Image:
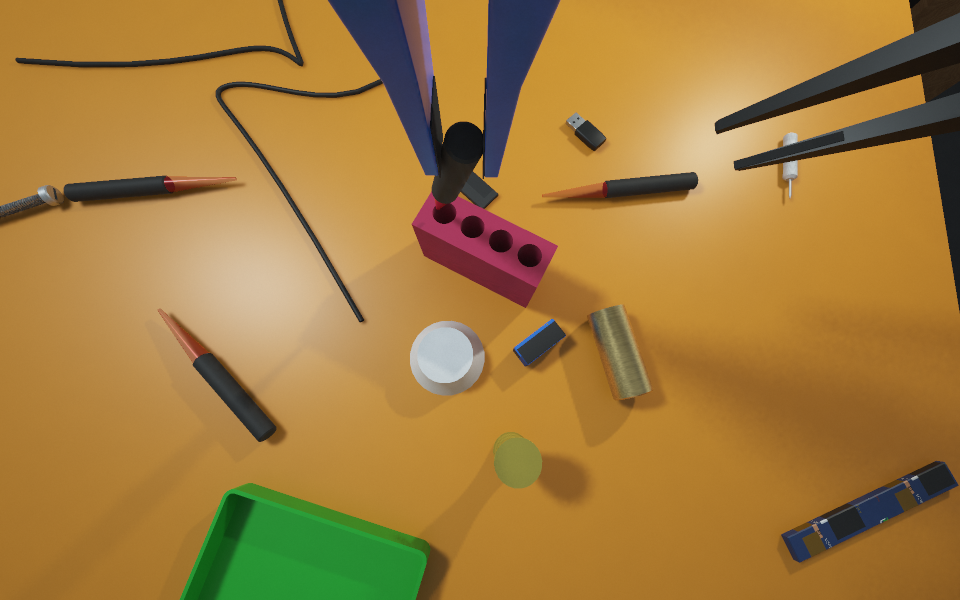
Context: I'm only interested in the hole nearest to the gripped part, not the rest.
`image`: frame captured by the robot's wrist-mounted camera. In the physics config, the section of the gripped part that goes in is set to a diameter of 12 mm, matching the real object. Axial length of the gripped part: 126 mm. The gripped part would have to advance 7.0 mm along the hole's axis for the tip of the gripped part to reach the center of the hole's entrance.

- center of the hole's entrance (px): [444, 212]
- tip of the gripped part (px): [437, 207]
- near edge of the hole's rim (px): [446, 223]
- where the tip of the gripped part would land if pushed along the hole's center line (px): [438, 212]

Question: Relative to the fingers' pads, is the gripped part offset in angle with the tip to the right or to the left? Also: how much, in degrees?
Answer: left, 10°

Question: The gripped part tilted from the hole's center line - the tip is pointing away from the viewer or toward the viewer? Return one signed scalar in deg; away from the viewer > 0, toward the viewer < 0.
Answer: 17

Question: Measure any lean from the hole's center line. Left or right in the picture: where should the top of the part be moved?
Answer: Left

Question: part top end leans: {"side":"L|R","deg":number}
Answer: {"side":"R","deg":6}

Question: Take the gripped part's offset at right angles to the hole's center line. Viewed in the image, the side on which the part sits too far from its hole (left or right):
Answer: Left

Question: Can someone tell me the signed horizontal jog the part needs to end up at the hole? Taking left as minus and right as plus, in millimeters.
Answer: +3.5 mm
